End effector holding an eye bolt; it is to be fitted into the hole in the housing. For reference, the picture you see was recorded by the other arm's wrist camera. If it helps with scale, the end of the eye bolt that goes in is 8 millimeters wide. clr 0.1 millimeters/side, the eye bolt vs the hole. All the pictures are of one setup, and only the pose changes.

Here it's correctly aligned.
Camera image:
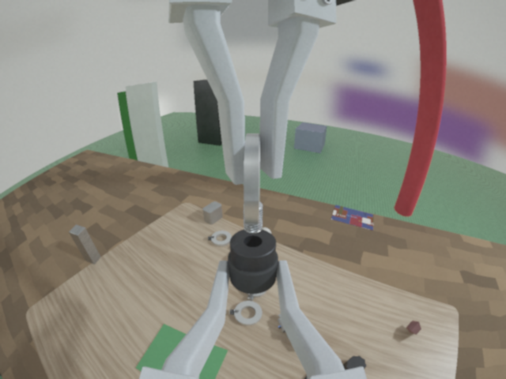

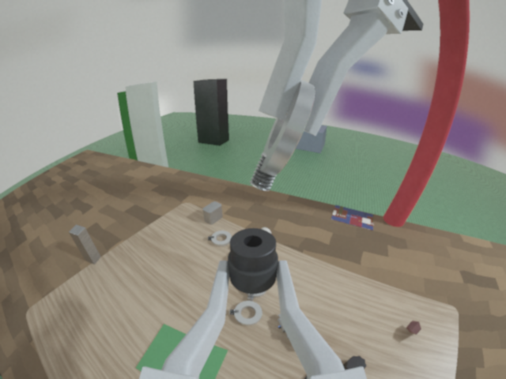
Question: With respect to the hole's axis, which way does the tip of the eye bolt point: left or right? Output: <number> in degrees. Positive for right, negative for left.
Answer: -22

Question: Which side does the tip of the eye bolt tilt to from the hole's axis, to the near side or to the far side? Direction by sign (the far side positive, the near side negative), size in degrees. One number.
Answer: -8
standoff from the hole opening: 29.2 mm

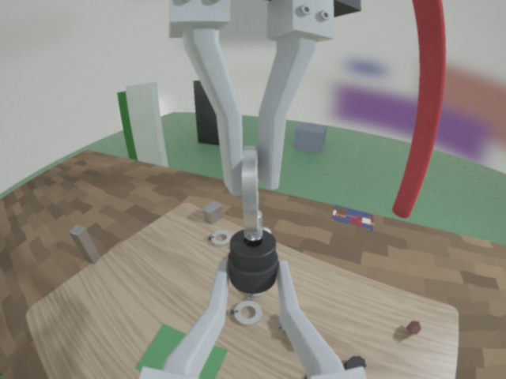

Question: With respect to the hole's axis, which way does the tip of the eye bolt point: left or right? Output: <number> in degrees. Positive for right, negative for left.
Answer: +2

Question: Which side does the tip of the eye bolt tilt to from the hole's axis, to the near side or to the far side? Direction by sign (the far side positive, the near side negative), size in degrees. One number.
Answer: -1
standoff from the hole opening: 1.8 mm

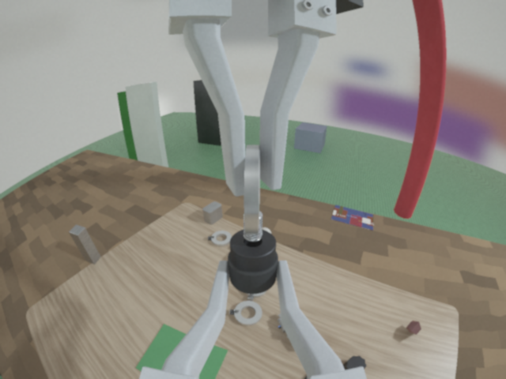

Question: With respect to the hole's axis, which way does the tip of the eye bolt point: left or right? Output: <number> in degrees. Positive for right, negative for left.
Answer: 0

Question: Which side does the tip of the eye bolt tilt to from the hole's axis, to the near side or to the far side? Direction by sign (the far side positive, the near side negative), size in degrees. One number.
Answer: 0
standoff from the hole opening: 2.8 mm

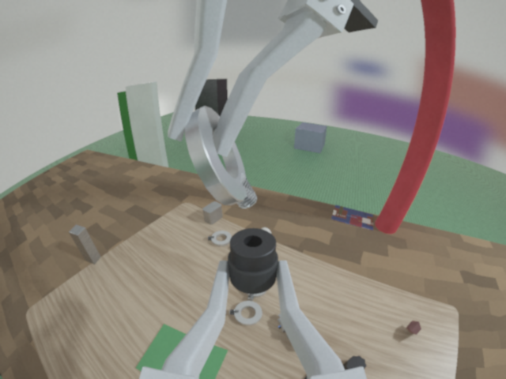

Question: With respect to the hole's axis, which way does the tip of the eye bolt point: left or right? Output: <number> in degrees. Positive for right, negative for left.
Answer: +24

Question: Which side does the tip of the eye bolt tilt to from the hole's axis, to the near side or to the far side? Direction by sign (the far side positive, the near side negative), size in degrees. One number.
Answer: +12
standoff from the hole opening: 21.0 mm

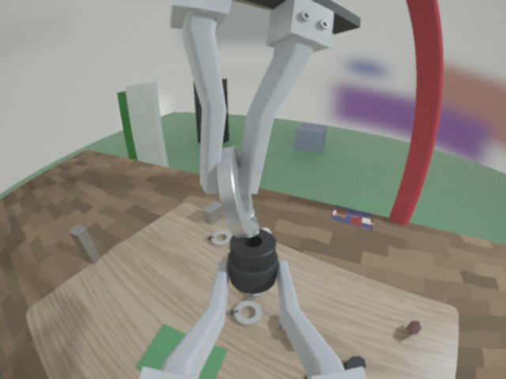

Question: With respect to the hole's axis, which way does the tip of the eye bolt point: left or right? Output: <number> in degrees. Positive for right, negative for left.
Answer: +12

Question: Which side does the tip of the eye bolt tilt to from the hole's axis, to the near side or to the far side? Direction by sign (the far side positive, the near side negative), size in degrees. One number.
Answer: +12
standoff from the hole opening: 3.9 mm

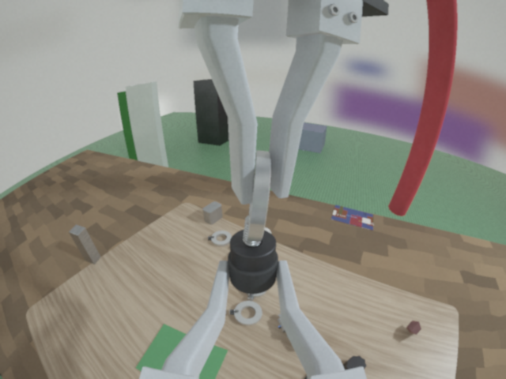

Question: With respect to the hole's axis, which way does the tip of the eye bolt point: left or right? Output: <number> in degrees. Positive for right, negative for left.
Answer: -6

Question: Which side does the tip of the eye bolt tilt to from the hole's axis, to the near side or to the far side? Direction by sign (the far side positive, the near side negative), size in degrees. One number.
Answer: +3
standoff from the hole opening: 1.4 mm

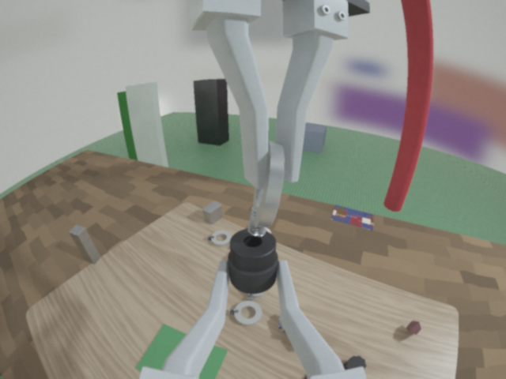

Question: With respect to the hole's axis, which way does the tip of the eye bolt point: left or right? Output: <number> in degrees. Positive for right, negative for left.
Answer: -10

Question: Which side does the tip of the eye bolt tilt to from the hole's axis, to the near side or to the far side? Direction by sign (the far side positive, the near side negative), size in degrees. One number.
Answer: -4
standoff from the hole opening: 4.2 mm
